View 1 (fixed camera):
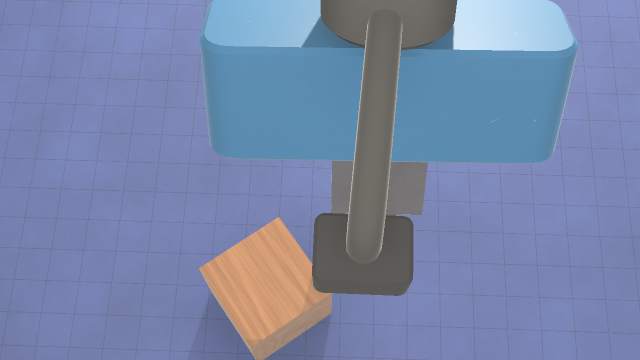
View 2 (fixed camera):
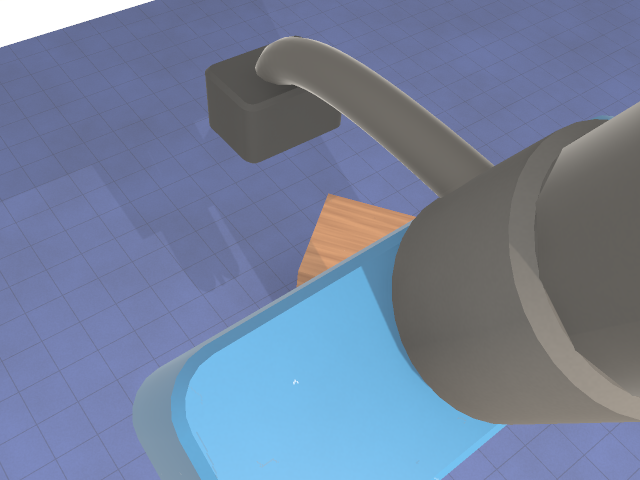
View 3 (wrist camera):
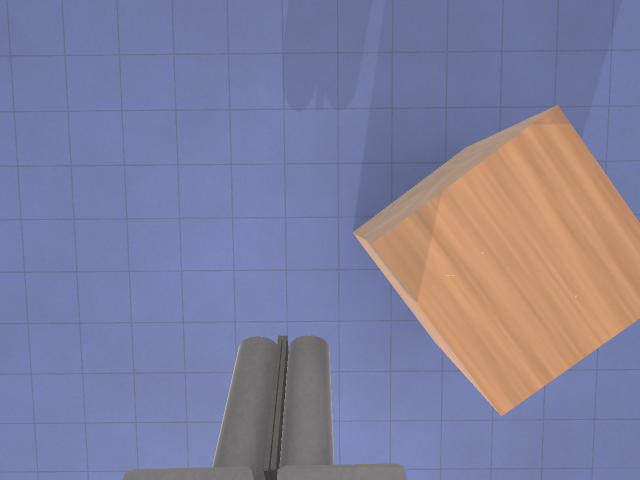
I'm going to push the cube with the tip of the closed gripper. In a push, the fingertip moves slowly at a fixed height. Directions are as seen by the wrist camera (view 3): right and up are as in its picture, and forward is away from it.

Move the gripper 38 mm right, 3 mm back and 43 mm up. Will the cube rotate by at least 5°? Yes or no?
Yes

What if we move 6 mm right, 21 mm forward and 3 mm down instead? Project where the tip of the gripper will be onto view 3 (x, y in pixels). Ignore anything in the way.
(311, 344)

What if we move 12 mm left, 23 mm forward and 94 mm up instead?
(254, 37)
